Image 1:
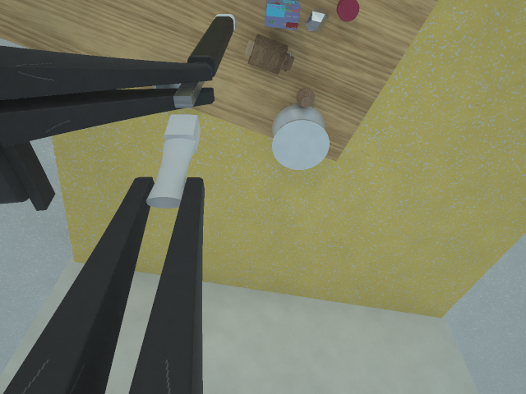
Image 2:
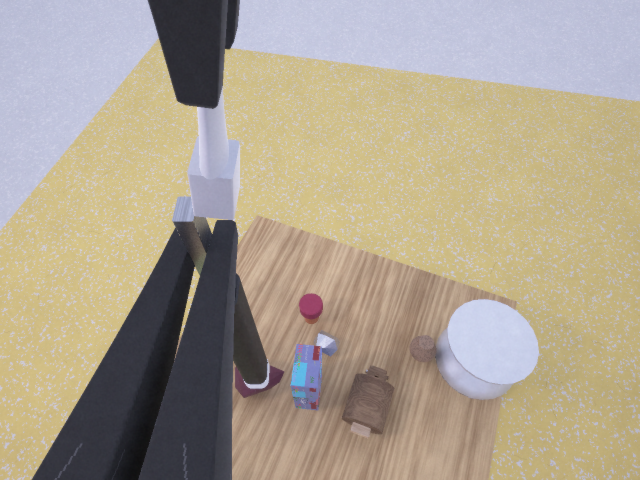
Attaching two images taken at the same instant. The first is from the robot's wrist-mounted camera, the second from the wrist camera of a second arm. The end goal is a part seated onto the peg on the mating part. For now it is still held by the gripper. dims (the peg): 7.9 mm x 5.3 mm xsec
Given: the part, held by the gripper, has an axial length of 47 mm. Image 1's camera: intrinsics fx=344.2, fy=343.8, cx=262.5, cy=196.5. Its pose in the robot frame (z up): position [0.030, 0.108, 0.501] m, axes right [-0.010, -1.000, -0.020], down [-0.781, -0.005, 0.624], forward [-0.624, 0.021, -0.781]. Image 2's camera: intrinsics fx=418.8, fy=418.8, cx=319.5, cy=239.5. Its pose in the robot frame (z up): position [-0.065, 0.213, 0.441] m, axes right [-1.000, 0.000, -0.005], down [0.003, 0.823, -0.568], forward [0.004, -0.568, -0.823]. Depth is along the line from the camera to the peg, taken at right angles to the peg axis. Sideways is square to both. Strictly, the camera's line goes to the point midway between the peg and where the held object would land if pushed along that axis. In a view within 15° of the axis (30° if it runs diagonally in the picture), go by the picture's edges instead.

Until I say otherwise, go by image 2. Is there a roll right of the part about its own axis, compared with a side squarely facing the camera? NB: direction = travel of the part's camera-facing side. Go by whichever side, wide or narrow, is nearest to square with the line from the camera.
No
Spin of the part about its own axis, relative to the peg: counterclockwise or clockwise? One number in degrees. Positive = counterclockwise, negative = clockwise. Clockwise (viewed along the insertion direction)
-1
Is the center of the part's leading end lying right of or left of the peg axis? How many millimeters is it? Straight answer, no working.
Right, 8 mm
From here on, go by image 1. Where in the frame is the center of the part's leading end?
x=185, y=123
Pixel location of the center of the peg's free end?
x=183, y=102
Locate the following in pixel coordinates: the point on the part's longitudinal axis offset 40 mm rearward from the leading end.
x=168, y=188
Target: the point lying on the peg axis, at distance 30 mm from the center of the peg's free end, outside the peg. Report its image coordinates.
x=165, y=135
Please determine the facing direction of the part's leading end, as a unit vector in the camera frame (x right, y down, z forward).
[0.00, -0.74, 0.68]
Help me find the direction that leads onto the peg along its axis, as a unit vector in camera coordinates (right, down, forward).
[0.04, -0.63, 0.78]
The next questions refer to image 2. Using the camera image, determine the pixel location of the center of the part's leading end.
x=217, y=199
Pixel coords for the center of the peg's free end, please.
x=185, y=208
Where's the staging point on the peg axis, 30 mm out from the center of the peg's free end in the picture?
x=143, y=112
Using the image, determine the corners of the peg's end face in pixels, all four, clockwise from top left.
x=177, y=196, x=198, y=196, x=193, y=221, x=171, y=221
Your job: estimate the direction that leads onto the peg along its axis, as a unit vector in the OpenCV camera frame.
[0.00, 0.55, 0.83]
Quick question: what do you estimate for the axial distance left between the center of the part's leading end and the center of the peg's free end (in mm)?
3 mm
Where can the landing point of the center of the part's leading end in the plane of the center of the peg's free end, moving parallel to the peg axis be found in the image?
x=220, y=207
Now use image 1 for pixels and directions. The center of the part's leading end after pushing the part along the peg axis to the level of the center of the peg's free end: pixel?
x=187, y=120
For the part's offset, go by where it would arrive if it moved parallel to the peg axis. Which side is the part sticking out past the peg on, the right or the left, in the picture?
right
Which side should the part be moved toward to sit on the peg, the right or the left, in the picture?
left
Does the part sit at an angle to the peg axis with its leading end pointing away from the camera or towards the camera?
Towards
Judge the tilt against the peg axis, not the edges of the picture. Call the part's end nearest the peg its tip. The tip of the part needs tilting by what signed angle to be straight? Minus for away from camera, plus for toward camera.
-6°
